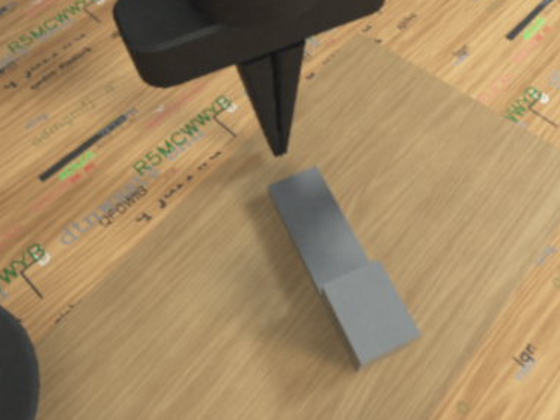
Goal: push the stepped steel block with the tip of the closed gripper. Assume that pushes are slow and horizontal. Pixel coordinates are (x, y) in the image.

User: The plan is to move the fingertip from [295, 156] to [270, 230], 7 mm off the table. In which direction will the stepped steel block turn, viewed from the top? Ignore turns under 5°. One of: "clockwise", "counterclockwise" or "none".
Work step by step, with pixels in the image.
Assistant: In the image, it goes mostly down.
The center of mass is at [345, 278].
The push's line passes left of the center of mass.
Pushing down, left of the center of mass, turns it counterclockwise.
Answer: counterclockwise
